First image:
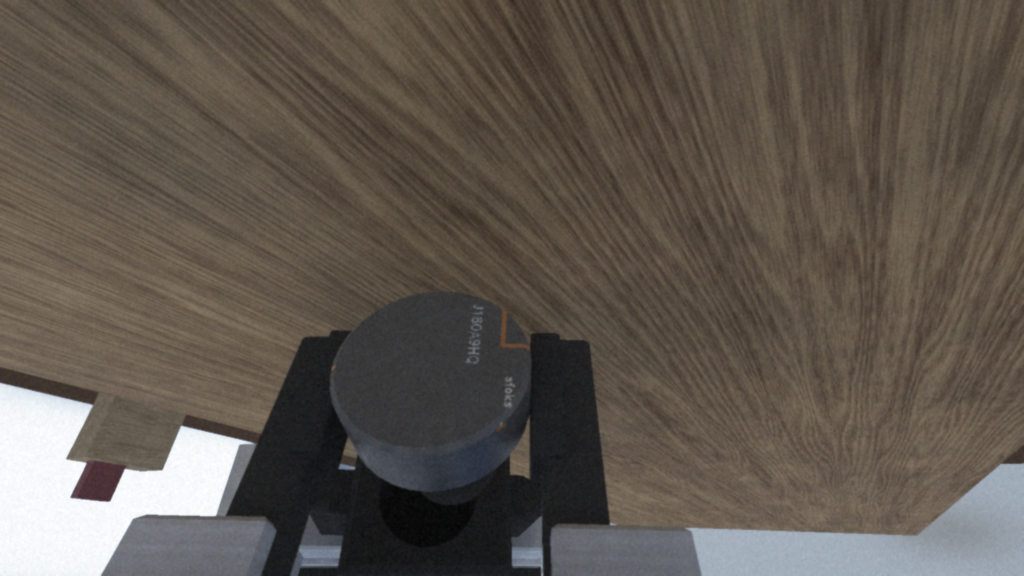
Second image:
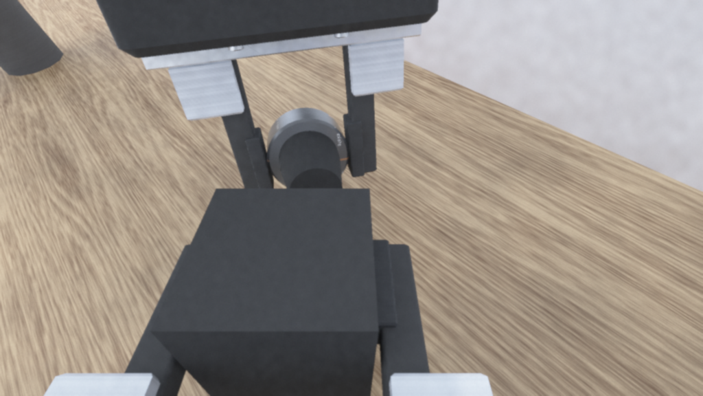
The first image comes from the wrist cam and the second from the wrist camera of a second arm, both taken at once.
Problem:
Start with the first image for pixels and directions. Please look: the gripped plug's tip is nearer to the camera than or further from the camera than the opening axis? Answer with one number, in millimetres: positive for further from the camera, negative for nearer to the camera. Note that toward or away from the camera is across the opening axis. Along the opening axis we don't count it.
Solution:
3.0
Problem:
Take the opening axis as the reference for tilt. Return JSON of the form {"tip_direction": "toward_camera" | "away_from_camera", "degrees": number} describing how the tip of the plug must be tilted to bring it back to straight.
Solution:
{"tip_direction": "away_from_camera", "degrees": 5}
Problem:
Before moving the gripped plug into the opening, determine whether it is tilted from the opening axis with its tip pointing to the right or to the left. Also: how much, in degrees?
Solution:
right, 13 degrees
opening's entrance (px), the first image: (429, 492)
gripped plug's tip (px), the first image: (453, 462)
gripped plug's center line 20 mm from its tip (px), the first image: (445, 421)
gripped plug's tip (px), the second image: (316, 191)
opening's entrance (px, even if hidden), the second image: (297, 228)
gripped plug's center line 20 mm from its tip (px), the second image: (310, 166)
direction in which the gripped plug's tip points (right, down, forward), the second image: [0.21, 0.56, -0.80]
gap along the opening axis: 20.9 mm
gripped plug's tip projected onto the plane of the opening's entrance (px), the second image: (311, 232)
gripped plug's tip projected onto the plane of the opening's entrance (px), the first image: (446, 485)
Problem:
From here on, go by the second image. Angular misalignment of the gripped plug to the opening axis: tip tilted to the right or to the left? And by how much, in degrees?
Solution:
right, 10 degrees
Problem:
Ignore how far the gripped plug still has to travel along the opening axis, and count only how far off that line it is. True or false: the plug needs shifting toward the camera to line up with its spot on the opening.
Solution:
True
